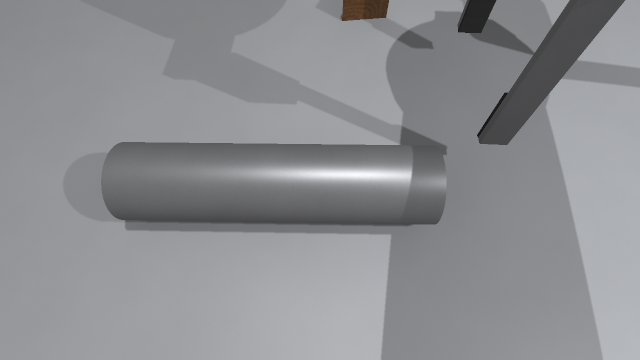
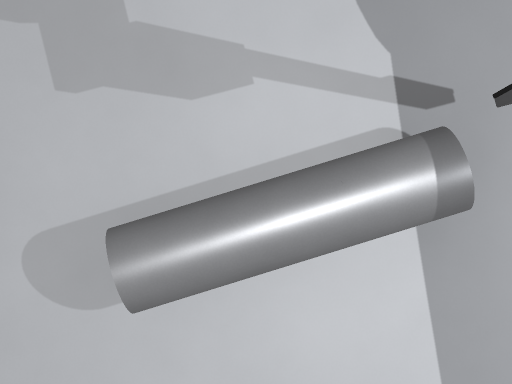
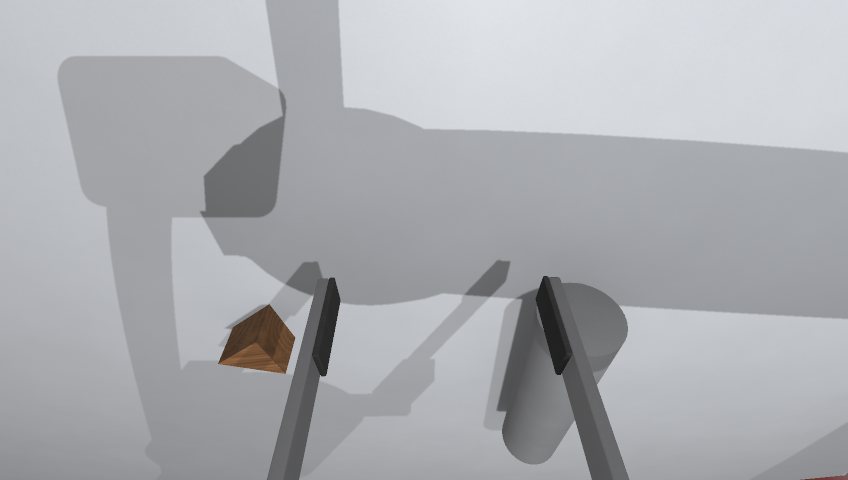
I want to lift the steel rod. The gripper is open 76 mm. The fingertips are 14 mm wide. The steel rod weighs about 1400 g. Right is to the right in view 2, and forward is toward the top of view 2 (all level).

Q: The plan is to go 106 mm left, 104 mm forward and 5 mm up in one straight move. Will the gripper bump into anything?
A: No
